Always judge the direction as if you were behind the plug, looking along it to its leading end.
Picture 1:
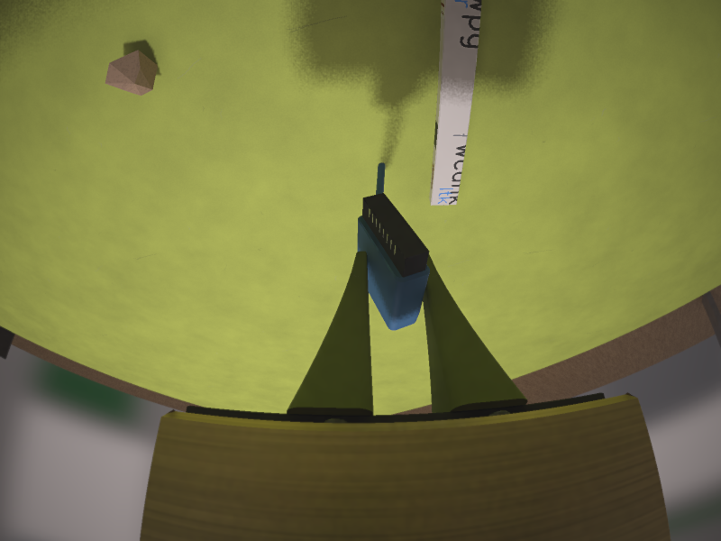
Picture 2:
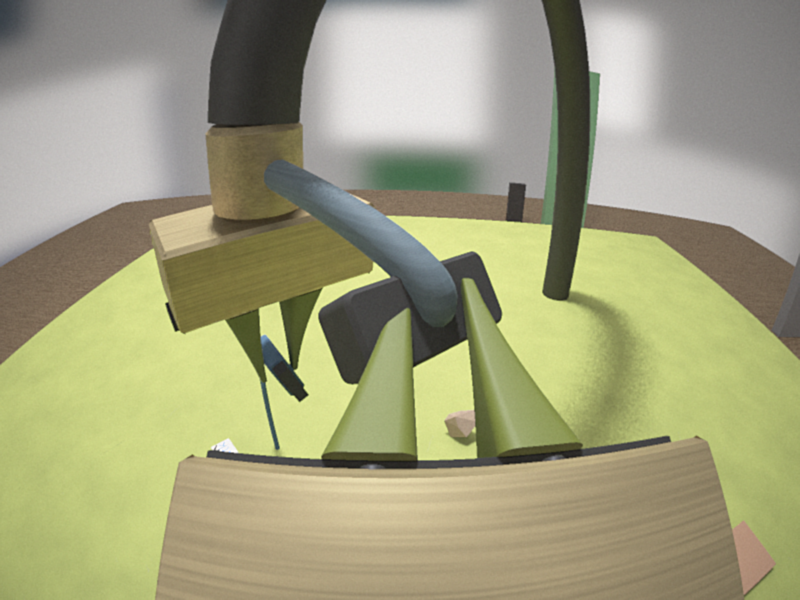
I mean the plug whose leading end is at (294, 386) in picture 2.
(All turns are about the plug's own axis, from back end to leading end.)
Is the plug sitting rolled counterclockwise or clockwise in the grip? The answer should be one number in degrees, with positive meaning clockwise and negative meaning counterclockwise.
22

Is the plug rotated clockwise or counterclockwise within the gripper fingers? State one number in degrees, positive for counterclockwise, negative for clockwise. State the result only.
-22

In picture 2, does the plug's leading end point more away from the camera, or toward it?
toward
